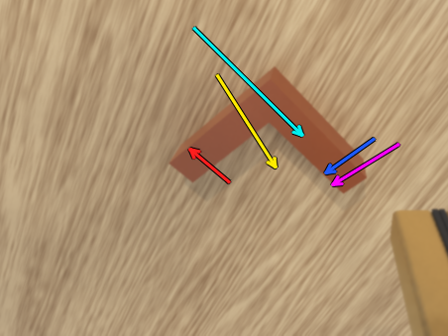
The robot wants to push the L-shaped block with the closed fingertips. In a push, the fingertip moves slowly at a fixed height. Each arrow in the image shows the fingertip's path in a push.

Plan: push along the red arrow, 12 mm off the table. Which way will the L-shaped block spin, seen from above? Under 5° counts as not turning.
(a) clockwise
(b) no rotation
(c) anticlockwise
a
